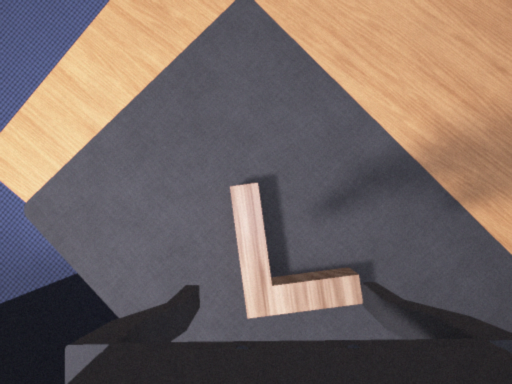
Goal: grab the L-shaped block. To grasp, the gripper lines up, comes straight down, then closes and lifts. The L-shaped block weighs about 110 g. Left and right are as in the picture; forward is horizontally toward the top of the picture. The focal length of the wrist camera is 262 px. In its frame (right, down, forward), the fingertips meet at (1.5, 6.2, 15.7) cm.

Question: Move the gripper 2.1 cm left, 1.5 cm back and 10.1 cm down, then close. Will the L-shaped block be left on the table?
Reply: Yes

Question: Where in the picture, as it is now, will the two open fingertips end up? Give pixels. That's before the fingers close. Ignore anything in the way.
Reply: (202, 274) and (300, 272)

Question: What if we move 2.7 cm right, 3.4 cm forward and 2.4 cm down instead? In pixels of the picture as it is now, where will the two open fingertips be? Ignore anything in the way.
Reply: (247, 234) and (388, 231)

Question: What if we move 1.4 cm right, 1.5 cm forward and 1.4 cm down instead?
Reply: (225, 266) and (375, 263)
